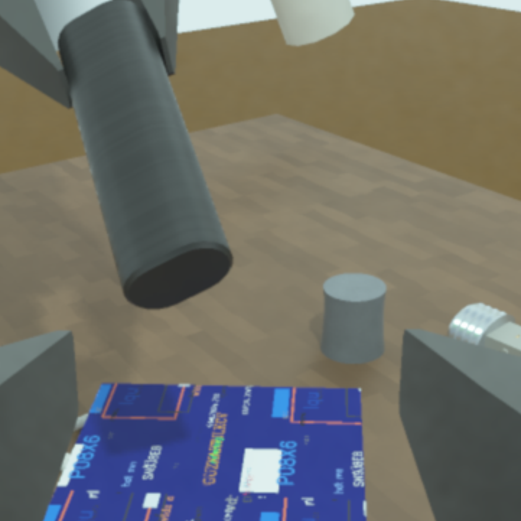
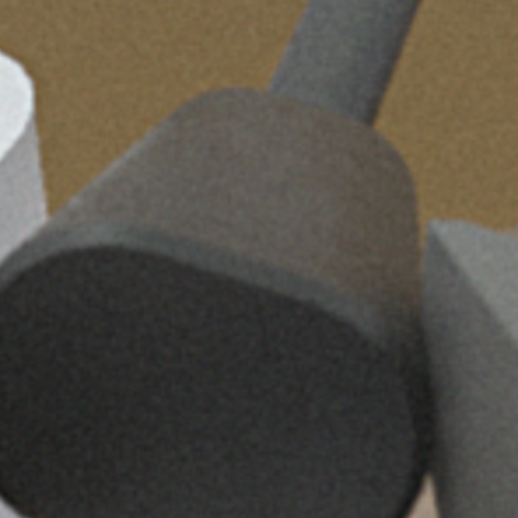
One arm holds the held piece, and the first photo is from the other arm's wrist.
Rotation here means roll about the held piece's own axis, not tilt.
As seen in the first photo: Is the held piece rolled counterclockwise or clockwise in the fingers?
counterclockwise

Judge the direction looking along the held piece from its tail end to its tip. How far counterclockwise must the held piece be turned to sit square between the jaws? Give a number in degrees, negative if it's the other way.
17.5

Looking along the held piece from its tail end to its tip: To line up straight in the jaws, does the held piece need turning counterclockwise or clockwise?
counterclockwise

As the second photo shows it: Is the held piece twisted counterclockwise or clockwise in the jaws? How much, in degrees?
clockwise, 17.5°
